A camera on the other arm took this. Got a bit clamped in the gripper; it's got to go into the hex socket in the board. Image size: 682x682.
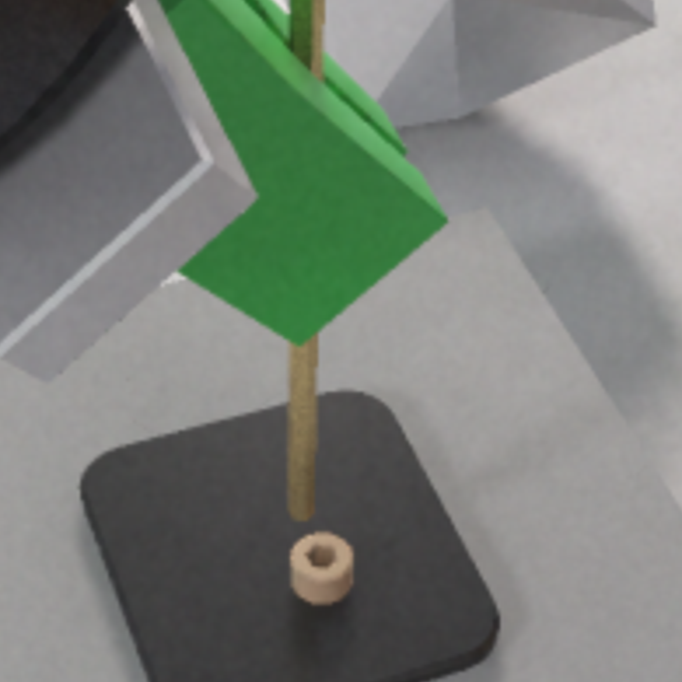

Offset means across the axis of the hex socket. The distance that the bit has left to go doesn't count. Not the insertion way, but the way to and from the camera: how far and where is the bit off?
2 mm too far from the camera

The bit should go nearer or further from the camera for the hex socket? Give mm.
Nearer, 2 mm.
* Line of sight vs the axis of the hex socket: 38°

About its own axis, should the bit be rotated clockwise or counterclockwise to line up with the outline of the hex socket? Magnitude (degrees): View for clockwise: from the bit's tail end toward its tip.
Hard to tell from this view: probably between 16° clockwise and 24° counterclockwise. A closer look or another angle would help.

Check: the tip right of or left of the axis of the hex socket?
Left
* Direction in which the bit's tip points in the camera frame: [-0.06, 0.57, 0.82]
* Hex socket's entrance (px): (322, 555)
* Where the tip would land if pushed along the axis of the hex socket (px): (301, 546)

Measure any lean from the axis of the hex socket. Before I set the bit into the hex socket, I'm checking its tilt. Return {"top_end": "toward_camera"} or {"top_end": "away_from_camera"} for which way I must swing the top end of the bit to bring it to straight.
{"top_end": "away_from_camera"}

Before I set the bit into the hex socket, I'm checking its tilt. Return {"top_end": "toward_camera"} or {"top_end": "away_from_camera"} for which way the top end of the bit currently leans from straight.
{"top_end": "toward_camera"}
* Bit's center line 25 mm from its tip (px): (302, 387)
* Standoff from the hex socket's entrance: 8 mm
